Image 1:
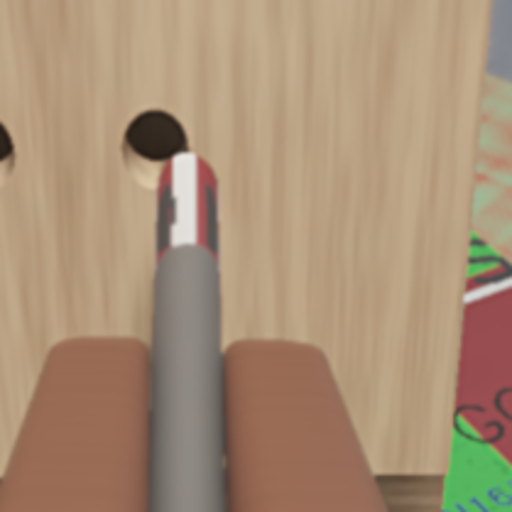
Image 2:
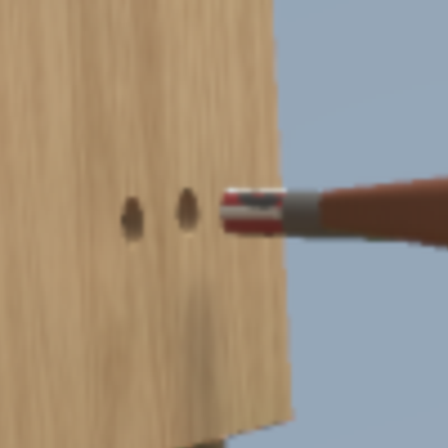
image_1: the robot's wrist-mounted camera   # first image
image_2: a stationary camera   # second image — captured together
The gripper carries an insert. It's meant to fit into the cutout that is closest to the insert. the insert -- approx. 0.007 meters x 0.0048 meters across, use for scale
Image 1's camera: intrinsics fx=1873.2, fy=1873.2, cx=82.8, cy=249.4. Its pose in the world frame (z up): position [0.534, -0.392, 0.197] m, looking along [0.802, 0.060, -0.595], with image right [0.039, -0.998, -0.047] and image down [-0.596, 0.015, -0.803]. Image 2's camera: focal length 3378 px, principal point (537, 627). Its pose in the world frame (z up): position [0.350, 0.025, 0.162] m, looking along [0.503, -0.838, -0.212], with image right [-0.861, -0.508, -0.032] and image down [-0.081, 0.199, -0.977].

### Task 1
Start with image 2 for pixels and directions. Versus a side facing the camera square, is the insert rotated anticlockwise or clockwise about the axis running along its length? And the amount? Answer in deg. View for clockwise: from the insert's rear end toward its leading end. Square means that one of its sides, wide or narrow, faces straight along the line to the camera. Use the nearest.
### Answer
Hard to tell from this view: somewhere between 15° clockwise and 23° anticlockwise. I'd look again from closer, or from another side.
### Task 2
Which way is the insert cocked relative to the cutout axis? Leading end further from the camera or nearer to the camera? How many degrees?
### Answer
0°
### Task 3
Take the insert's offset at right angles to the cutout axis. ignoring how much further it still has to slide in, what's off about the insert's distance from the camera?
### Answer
it's too far
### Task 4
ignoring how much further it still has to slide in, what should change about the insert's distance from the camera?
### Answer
make it closer
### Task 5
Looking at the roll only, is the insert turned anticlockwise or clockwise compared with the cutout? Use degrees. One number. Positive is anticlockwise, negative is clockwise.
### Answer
-2
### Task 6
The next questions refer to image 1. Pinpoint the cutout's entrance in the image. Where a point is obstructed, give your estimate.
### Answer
(155, 149)
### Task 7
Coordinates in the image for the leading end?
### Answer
(187, 191)
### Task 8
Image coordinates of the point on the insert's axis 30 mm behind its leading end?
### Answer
(186, 463)
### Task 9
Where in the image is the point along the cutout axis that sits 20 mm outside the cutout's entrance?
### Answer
(153, 307)
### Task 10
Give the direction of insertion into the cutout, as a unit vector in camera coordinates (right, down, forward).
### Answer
[0.04, -0.60, 0.80]
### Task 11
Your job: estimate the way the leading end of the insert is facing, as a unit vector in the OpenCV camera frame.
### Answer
[0.05, -0.60, 0.80]
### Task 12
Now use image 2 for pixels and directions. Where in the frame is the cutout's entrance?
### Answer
(188, 213)
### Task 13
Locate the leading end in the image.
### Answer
(228, 212)
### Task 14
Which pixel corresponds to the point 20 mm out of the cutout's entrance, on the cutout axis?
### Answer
(297, 215)
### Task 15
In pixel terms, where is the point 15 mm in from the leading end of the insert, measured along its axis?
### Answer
(310, 215)
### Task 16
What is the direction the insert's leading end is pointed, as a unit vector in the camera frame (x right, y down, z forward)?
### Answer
[-0.86, -0.09, 0.51]
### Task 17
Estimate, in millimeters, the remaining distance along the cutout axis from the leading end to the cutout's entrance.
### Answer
5.8 mm
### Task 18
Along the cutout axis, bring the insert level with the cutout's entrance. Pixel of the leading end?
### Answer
(197, 211)
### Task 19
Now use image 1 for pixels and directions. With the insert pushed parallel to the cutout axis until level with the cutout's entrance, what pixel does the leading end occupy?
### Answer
(186, 149)
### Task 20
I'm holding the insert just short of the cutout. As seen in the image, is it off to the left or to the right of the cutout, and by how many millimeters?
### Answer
To the right, 2.5 mm
